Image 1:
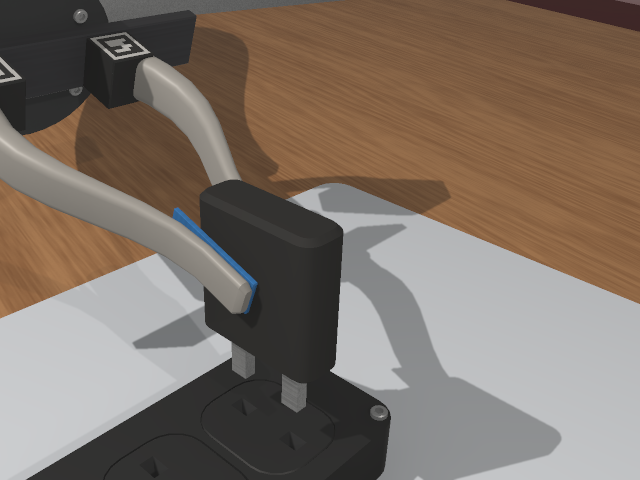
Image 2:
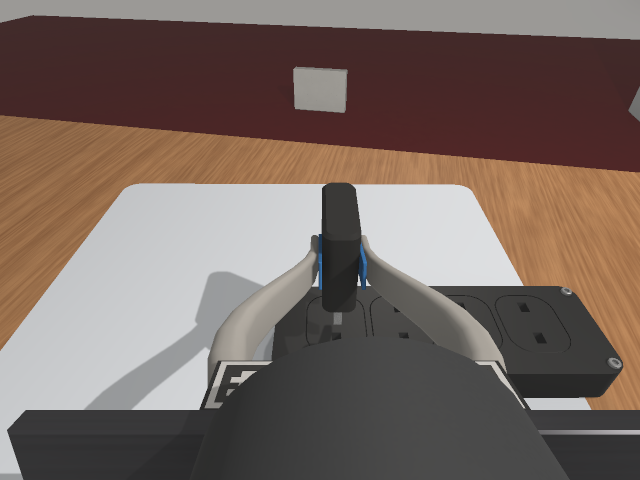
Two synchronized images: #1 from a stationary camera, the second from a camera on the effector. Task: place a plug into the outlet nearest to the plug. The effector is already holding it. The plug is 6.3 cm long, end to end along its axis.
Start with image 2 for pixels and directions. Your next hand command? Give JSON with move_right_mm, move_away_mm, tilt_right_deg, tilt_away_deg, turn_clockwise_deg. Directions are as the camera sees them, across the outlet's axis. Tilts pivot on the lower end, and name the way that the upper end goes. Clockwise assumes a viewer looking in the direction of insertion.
{"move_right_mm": -0.1, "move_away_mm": 0.0, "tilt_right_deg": 0, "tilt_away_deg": 0, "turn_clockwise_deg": 0}
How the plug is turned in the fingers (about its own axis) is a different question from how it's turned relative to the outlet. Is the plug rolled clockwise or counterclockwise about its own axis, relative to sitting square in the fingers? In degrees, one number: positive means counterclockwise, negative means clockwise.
0
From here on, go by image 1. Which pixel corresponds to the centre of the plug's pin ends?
(267, 388)
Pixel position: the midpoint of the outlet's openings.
(267, 423)
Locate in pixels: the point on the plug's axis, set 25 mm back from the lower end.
(268, 322)
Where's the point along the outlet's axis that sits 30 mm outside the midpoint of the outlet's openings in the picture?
(268, 347)
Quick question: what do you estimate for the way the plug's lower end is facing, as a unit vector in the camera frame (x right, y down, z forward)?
[-0.04, 0.88, 0.48]
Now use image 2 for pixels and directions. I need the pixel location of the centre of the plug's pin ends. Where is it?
(336, 304)
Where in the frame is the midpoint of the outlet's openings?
(335, 322)
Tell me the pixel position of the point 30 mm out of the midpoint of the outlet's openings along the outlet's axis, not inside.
(337, 283)
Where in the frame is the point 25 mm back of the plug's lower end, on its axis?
(338, 269)
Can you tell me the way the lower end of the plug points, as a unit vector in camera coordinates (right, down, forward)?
[0.00, 0.79, 0.62]
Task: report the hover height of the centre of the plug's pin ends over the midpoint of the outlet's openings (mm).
14.3
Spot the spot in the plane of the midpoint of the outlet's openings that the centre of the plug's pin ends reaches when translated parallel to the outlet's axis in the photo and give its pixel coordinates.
(336, 322)
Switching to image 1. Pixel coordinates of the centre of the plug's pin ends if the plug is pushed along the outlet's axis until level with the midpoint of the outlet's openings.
(267, 423)
